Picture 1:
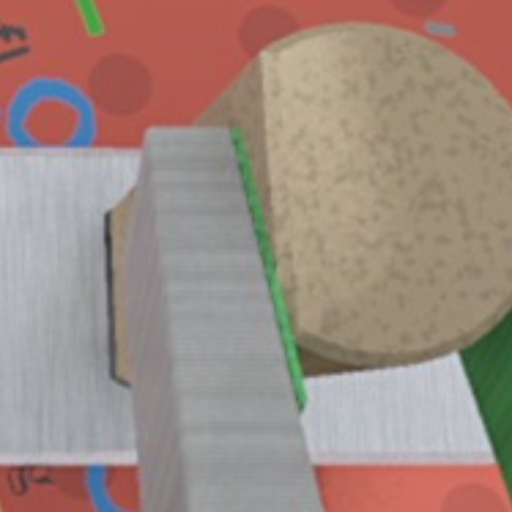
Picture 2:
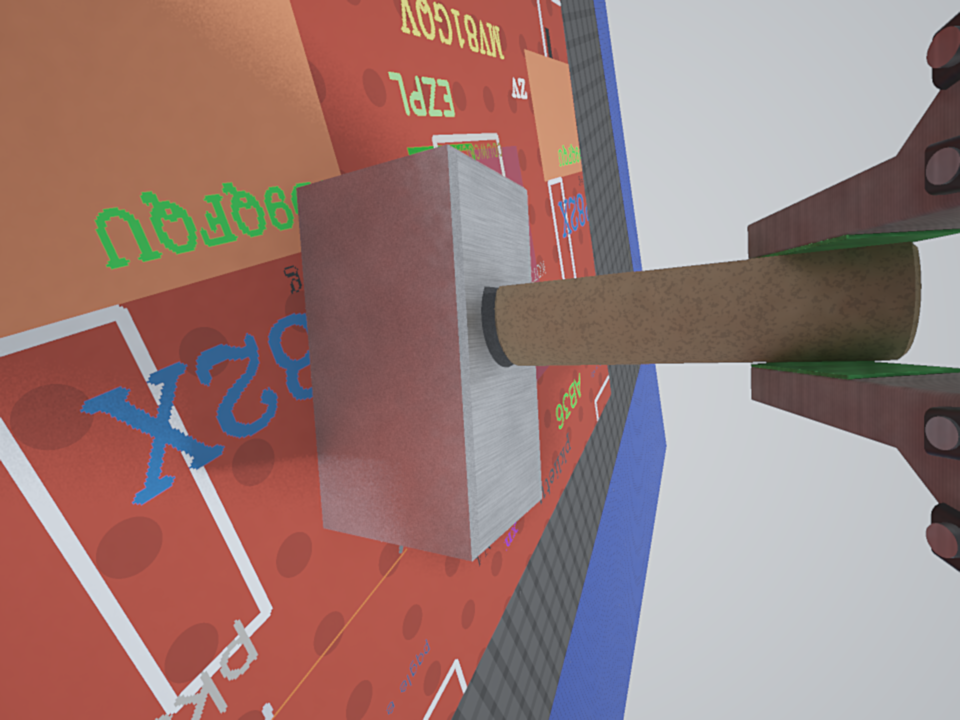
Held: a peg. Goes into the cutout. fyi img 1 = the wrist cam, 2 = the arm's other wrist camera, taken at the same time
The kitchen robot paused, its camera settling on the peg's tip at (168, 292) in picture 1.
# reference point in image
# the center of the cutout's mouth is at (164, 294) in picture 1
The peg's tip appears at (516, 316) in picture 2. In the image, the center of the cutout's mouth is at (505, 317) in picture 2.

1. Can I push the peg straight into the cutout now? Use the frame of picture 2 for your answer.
Yes. It's lined up and straight, so push it straight in.
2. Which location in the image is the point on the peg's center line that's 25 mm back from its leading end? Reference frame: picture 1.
(204, 273)
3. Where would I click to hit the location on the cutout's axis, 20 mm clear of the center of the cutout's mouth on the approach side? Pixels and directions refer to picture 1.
(191, 280)
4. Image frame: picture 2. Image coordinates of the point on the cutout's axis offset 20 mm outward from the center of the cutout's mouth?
(566, 313)
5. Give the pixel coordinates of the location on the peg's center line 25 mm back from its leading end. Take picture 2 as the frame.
(595, 311)
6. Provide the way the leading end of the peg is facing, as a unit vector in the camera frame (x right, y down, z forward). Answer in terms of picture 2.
[-0.87, 0.02, 0.49]
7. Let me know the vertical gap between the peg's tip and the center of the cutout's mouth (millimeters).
4 mm
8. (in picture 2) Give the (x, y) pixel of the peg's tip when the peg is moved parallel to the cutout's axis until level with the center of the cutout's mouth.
(505, 317)
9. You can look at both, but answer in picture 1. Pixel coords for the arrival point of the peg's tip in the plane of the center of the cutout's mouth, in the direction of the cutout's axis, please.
(164, 294)
